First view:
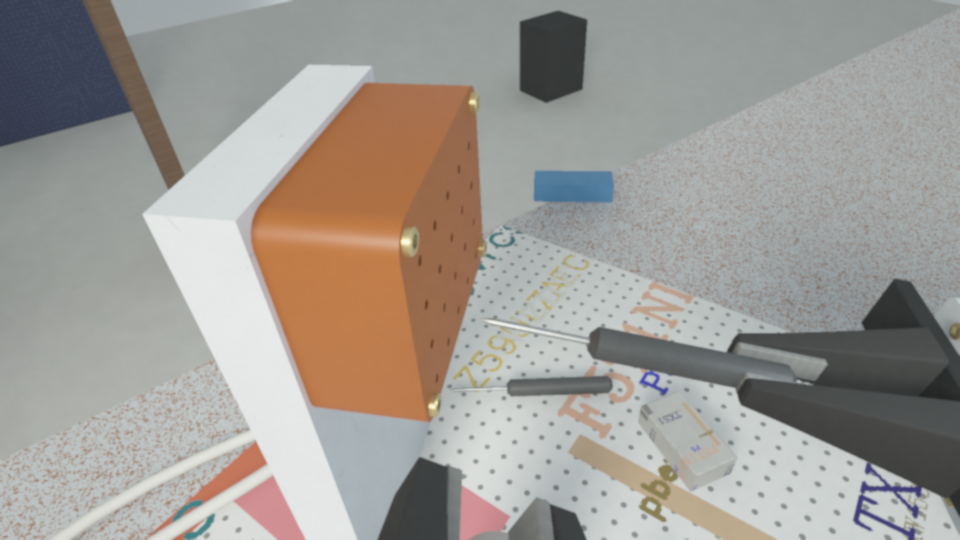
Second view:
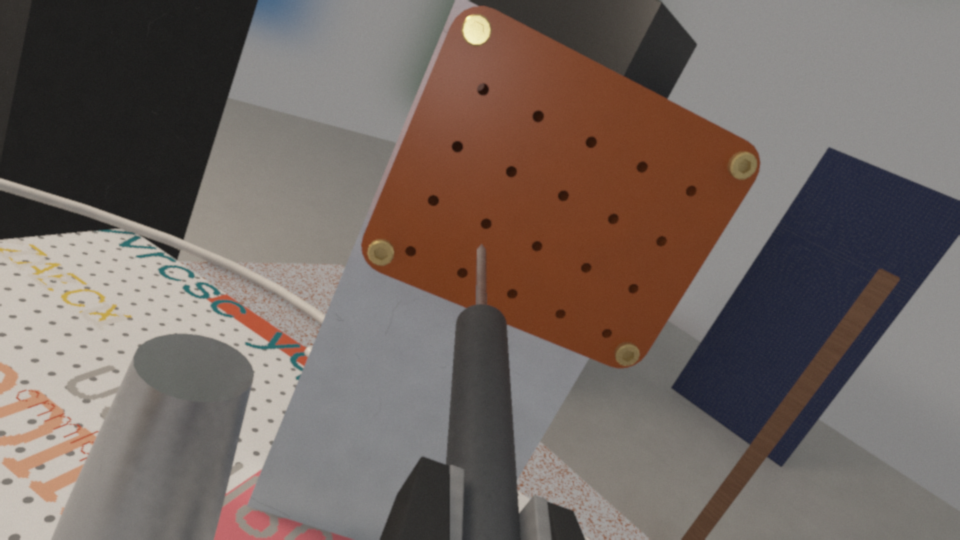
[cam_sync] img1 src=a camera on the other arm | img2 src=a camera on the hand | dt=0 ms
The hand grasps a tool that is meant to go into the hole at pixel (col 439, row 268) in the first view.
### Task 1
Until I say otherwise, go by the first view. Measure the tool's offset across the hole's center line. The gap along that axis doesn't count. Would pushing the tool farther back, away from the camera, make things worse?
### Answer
Yes
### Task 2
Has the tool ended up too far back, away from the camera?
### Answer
Yes
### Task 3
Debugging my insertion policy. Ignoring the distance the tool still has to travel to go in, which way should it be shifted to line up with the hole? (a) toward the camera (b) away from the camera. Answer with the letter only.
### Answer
a
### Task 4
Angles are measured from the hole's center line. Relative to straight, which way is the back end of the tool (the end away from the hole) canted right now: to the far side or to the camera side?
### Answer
Far side
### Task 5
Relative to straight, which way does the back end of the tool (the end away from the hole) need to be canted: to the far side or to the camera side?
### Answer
Camera side
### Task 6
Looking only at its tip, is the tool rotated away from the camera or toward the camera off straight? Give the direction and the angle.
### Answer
Toward the camera, 7°
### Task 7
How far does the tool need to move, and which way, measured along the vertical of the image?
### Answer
12.5 mm toward the top
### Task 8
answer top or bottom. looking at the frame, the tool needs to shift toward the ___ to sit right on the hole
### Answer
top
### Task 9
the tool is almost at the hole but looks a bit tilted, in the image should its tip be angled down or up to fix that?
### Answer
its tip should be angled down.
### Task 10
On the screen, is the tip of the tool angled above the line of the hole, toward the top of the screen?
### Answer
Yes
